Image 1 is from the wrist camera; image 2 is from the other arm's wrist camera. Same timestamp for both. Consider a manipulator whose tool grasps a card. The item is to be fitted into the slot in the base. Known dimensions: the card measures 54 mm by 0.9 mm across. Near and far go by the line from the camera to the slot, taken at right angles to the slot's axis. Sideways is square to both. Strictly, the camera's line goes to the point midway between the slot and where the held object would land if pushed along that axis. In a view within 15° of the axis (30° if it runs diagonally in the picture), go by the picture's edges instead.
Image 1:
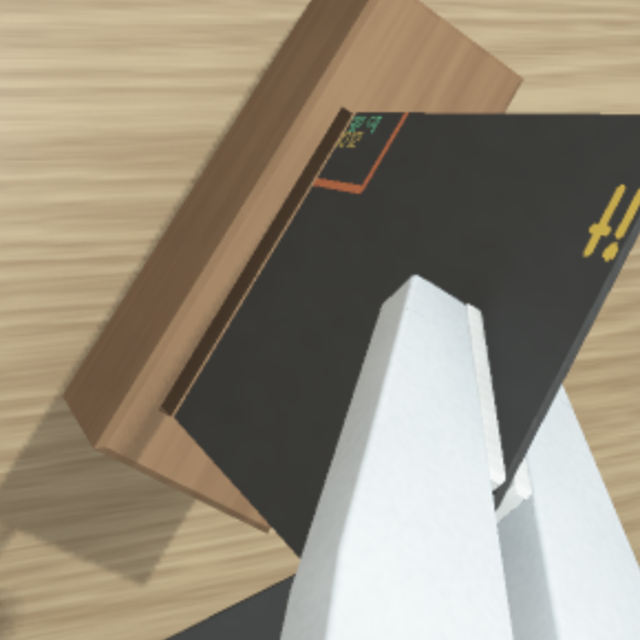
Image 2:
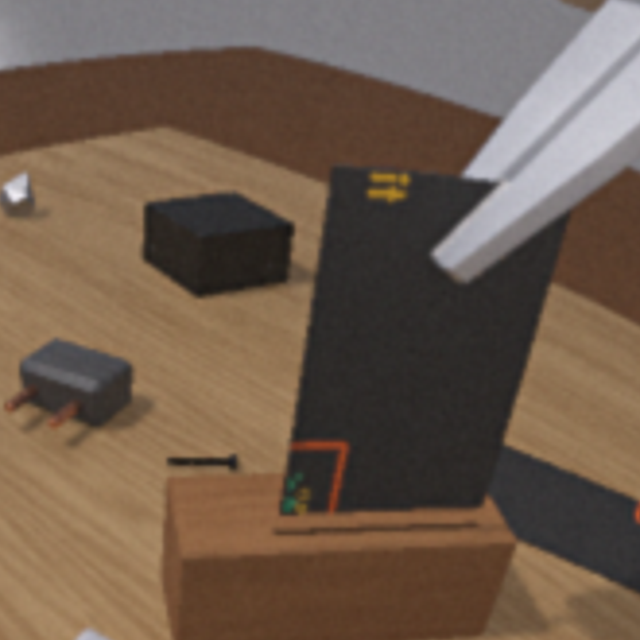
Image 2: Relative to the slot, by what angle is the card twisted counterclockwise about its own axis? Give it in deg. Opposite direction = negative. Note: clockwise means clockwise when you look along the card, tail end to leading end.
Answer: 0
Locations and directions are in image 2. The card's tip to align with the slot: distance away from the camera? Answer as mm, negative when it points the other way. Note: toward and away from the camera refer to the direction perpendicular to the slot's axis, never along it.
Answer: 0
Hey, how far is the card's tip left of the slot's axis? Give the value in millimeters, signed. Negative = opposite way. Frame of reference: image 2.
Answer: 0
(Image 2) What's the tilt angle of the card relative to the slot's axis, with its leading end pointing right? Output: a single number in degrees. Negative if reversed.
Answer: 0
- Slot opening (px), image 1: (259,256)
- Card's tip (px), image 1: (270,260)
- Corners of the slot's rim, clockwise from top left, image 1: (341,106), (353,114), (171,416), (158,410)
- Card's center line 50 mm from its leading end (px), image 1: (397,312)
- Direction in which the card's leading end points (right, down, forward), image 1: [-0.44, 0.00, 0.90]
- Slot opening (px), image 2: (380,528)
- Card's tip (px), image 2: (384,511)
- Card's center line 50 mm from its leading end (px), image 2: (426,331)
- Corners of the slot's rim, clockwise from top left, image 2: (272,530), (476,522), (480,527), (274,536)
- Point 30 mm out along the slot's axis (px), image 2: (404,428)
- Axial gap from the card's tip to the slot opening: 6 mm
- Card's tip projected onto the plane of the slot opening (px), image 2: (380,528)
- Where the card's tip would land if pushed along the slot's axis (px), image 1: (259,256)
